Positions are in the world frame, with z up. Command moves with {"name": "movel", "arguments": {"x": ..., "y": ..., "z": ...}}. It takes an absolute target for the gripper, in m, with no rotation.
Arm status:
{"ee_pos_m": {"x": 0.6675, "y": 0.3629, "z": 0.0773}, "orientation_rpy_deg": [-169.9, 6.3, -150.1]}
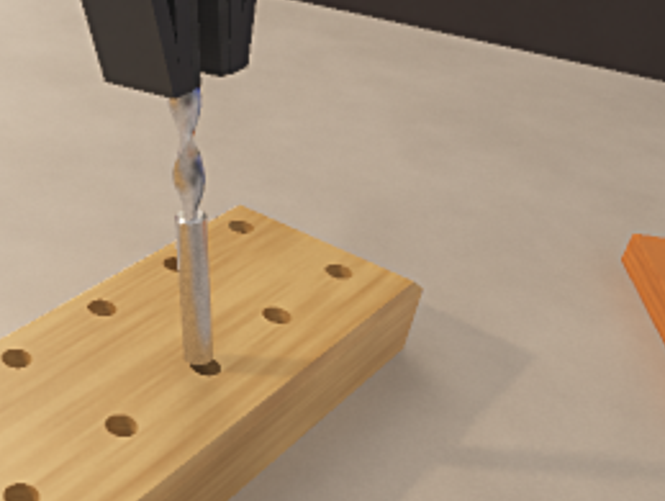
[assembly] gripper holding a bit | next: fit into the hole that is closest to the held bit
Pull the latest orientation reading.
[-169.9, 6.3, -150.1]

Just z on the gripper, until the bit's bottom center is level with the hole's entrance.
{"name": "movel", "arguments": {"x": 0.6675, "y": 0.3629, "z": 0.0767}}
